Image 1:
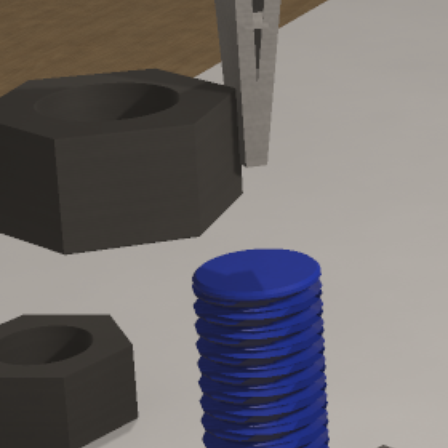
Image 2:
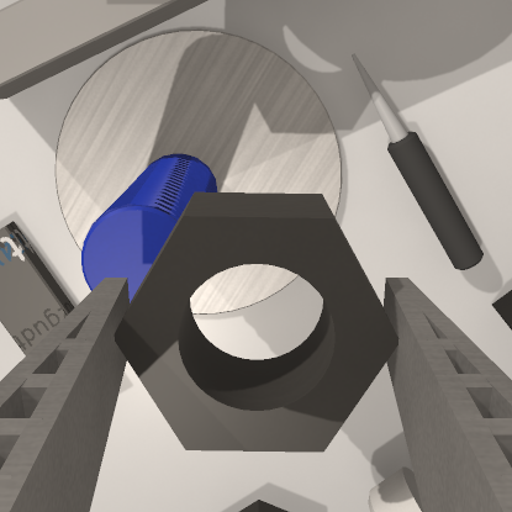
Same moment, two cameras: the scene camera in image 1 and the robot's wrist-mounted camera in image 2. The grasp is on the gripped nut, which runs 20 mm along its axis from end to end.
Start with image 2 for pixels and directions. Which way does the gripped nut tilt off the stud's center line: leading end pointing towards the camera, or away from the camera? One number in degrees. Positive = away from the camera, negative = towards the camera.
0
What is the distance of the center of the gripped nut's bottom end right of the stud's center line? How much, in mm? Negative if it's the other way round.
23.2
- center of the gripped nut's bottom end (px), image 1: (116, 210)
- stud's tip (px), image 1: (256, 269)
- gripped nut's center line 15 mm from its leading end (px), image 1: (110, 130)
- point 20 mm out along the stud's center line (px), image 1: (251, 167)
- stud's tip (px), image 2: (138, 263)
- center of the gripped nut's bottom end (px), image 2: (256, 297)
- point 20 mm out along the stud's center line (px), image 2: (120, 295)
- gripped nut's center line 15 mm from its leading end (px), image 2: (256, 327)
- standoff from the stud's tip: 14.3 mm
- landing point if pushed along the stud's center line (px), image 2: (256, 274)
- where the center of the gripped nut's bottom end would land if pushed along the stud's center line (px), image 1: (122, 285)
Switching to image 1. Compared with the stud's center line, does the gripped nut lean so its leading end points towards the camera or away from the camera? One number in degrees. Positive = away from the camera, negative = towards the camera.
0
